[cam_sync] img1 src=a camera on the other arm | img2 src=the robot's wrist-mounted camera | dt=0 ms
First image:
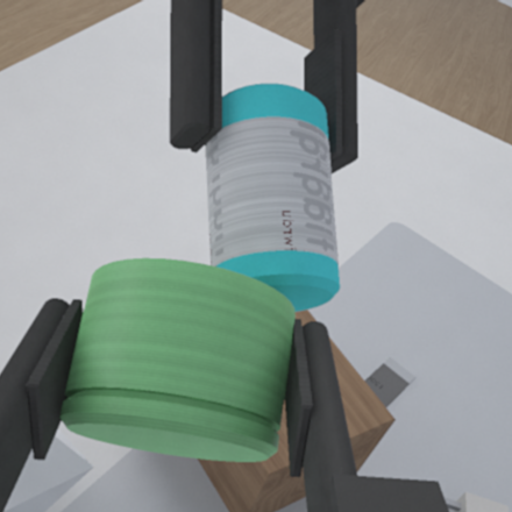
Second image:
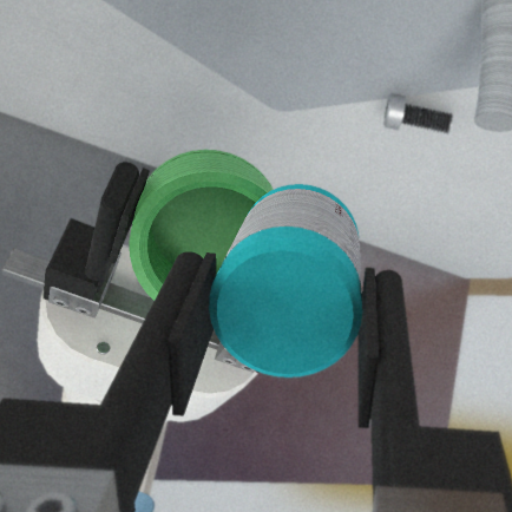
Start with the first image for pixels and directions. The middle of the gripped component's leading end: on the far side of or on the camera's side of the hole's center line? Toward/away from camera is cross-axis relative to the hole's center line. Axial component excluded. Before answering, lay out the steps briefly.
The first image: leading end at [276, 300], hole at [194, 301]
The second image: leading end at [301, 239], hole at [214, 251]
Let g be the gap along the axis, d the offset away from the first image's camera, and s the offset to the right in the first image
s ≈ 19.3 mm
In the first image it looks 4.0 mm out along the axis: 0.95 g - 0.33 d + 0.02 s = 4.0
In the second image it looks -1.2 mm out along the axis: 0.33 g - 0.84 d + 0.43 s = -1.2
Solving: g = 9.0 mm, d = 14.8 mm
Final answer: Far side
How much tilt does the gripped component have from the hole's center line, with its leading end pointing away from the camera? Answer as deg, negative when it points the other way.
5
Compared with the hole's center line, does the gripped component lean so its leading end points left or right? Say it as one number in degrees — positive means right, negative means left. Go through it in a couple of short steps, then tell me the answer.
Leading end at [276, 300]
50 mm back along its center line: [265, 119]
If it were straight, that would be at [300, 131]
The difference has a component of 37.0 px left
At about 3.7 px/mm, that's 37.0 / 3.7 = 10.0 mm
Its rear end leans asin(10.0 / 50) = 12° that way, so its leading end points right
Final answer: 12
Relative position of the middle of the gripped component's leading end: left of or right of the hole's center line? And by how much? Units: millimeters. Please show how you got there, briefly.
Leading end at [276, 300], hole at [194, 301]
Gap along the axis ≈ 9.0 mm
Pushed straight in, it lands at [272, 334]
Its miss has a component of 81.3 px right
Scale that way ≈ 4.22 px/mm
Offset = 81.3 / 4.22 = 19.3 mm
Final answer: 19.3 mm right
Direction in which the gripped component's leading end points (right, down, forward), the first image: [0.06, 0.98, -0.17]
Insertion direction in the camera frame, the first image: [-0.13, 0.95, -0.27]
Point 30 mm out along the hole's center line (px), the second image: [218, 291]
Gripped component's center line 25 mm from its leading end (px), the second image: [294, 270]
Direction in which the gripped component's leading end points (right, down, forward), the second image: [-0.06, -0.42, 0.91]
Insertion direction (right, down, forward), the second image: [-0.27, -0.42, 0.87]
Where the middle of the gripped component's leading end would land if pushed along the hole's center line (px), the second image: [296, 229]
